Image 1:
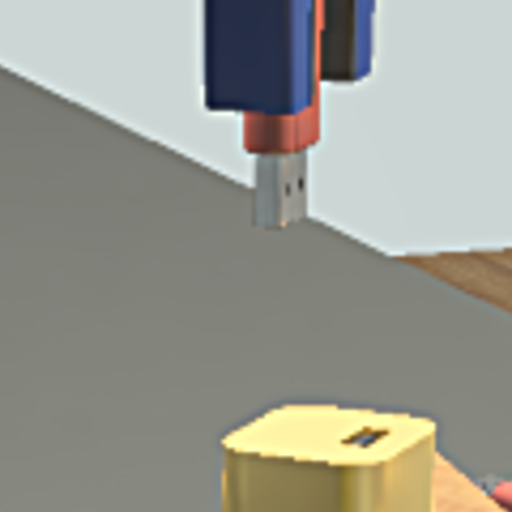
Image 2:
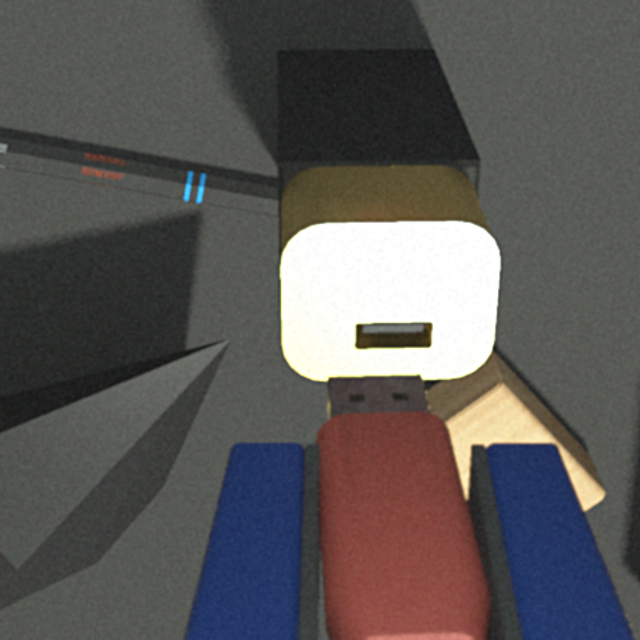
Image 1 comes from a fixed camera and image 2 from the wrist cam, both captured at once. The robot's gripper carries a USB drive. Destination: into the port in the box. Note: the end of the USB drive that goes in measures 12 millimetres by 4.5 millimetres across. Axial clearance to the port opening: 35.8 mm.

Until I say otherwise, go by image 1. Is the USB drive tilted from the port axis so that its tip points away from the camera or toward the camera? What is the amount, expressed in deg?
1° toward

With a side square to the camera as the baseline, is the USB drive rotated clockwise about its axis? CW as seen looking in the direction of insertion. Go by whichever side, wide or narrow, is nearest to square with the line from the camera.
yes

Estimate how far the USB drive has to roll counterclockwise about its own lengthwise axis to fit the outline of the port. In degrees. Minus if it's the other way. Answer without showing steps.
0

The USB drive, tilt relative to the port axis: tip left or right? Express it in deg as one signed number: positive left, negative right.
-1
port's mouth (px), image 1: (365, 437)
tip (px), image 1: (280, 221)
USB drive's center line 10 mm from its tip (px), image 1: (281, 159)
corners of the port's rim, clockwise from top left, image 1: (336, 443), (364, 426), (395, 430), (367, 447)
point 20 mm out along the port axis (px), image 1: (370, 317)
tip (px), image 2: (374, 388)
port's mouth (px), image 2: (393, 335)
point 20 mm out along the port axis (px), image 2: (406, 406)
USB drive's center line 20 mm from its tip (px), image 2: (388, 484)
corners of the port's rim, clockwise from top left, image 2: (354, 322), (434, 320), (432, 349), (353, 350)
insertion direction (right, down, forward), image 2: [-0.04, -0.46, 0.89]
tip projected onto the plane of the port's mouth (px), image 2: (356, 260)
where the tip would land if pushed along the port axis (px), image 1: (273, 435)

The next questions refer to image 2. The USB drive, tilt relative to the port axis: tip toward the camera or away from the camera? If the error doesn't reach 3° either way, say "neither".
neither
